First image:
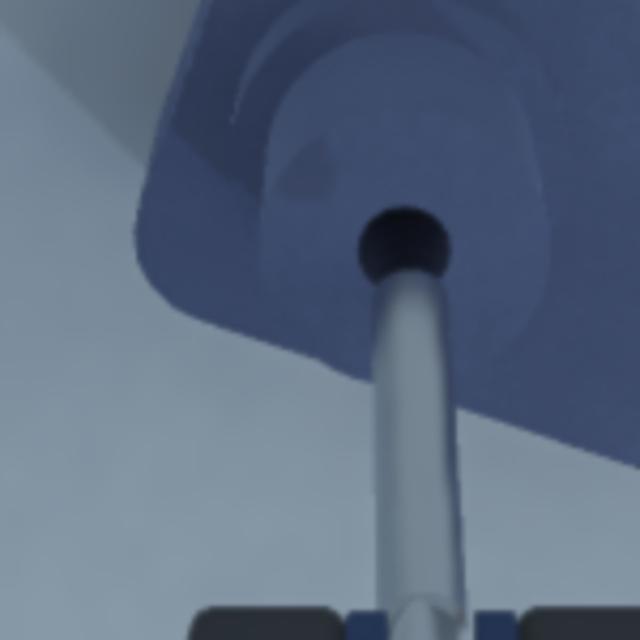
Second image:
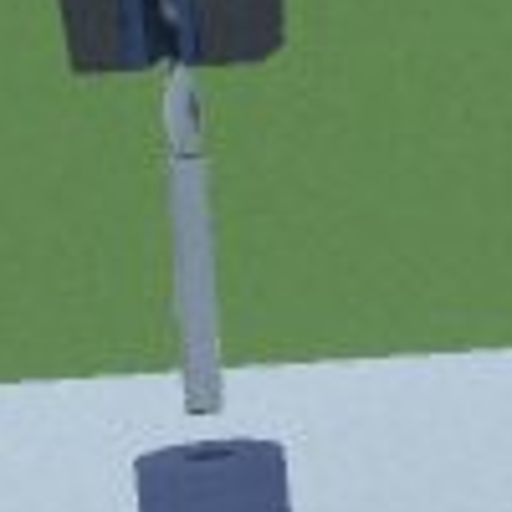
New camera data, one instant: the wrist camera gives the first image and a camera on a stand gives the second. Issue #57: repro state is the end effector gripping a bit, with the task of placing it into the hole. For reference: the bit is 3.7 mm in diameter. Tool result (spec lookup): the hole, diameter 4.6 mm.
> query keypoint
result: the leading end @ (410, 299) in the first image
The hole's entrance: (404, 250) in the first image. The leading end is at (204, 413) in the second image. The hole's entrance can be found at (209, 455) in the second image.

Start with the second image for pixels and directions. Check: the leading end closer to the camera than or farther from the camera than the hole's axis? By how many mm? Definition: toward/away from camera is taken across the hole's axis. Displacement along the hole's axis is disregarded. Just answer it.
farther, 1.1 mm
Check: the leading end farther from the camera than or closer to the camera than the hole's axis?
farther
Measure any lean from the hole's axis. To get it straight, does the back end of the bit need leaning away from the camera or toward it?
Toward the camera
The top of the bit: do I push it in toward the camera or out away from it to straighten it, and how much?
In toward the camera, 13 degrees
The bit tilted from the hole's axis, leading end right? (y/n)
no
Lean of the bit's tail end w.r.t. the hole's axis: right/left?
right
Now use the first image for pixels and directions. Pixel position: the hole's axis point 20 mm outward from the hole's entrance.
(411, 404)
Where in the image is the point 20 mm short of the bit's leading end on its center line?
(419, 560)
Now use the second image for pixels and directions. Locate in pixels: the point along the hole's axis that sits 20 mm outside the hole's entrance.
(187, 249)
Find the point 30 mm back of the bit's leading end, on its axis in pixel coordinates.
(182, 102)
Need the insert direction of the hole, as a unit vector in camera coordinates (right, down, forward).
[0.06, 0.97, 0.22]
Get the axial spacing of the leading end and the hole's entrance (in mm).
3.8 mm
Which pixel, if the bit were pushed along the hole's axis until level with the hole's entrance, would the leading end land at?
(208, 452)
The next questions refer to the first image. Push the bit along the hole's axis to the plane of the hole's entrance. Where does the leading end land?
(408, 272)
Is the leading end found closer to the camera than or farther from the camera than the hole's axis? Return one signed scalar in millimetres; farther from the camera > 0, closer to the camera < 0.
1.1
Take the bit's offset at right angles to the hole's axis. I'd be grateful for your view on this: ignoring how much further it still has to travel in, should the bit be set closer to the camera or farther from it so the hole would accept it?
closer
